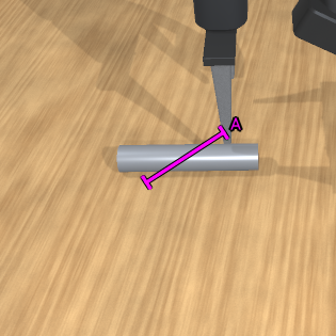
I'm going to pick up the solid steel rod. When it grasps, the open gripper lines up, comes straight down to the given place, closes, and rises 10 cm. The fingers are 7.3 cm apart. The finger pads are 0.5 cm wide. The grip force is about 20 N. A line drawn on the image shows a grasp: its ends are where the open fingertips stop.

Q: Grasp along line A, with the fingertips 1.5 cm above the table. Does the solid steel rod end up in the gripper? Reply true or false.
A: false
